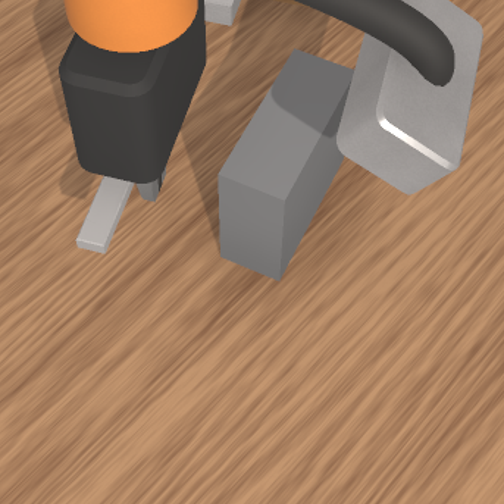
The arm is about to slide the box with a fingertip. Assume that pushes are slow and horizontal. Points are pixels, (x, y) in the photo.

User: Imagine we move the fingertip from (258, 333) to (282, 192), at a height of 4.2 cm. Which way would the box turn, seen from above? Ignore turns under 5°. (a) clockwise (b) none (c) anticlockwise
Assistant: b
